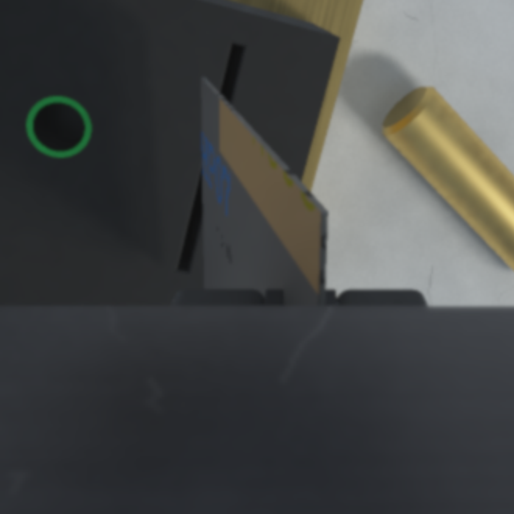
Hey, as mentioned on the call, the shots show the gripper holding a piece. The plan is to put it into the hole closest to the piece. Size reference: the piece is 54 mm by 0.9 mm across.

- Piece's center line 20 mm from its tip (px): (220,230)
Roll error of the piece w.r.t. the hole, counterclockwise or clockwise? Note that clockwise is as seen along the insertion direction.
Counterclockwise
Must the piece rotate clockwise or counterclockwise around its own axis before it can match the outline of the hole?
Clockwise
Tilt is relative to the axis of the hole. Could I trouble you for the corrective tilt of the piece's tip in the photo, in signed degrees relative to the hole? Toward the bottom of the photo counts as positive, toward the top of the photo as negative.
+3°
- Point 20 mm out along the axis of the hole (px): (209,183)
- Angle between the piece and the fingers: 16°
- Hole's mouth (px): (209,161)
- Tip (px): (204,198)
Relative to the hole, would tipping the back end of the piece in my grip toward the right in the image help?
No
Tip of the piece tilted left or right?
Left
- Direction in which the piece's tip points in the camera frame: [-0.31, -0.28, 0.91]
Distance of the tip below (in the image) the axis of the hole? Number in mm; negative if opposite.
5.5
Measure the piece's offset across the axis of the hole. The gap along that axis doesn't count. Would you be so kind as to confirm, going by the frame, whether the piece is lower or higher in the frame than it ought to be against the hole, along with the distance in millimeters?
Lower, 5.5 mm
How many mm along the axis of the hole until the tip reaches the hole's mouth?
Hard to tell from nearly end-on: about 7 to 27 mm. A side view would settle it.
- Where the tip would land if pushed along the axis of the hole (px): (205,184)
